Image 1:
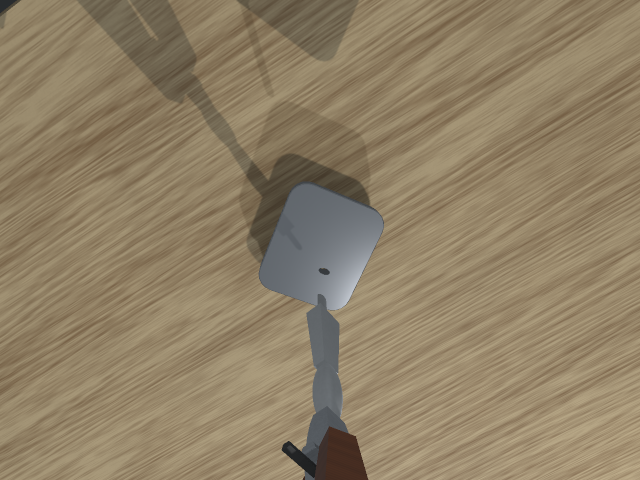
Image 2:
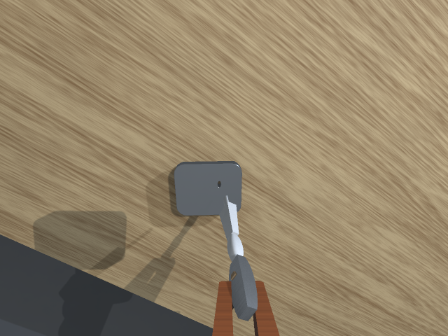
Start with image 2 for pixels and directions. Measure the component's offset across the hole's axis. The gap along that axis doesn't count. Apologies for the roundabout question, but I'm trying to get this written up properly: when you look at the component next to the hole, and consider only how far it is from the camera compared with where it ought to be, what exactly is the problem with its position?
It's too far from the camera

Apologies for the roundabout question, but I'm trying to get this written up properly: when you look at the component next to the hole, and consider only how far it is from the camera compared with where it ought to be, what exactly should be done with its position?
Move it closer to the camera

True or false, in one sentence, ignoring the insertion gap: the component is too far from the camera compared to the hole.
True, it is too far from the camera.

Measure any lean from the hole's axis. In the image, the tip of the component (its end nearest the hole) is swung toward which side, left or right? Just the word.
left

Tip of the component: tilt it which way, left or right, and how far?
2.3° to the right

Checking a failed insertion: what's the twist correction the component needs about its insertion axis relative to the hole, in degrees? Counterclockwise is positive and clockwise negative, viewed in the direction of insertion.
28.0°

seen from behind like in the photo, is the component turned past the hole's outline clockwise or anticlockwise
clockwise

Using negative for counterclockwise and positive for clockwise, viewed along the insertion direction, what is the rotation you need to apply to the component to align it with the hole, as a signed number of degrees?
-28.0°

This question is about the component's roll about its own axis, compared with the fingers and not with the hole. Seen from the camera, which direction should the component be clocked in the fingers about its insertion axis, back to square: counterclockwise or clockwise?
counterclockwise

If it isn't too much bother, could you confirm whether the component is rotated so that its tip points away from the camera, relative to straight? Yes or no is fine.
No

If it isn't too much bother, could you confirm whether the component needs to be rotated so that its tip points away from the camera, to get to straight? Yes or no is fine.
Yes

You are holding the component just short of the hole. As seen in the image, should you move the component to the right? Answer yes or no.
No
